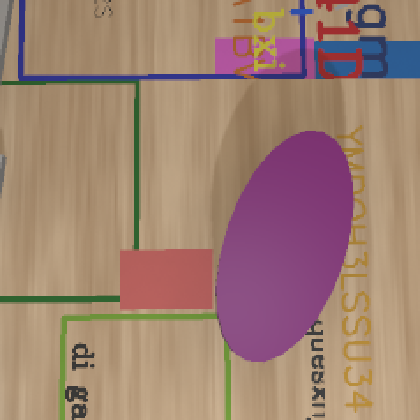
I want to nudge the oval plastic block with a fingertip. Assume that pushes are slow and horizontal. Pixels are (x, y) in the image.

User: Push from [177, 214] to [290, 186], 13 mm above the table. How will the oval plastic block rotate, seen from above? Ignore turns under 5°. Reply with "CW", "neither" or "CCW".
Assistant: CW

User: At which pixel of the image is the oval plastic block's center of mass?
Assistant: [282, 246]
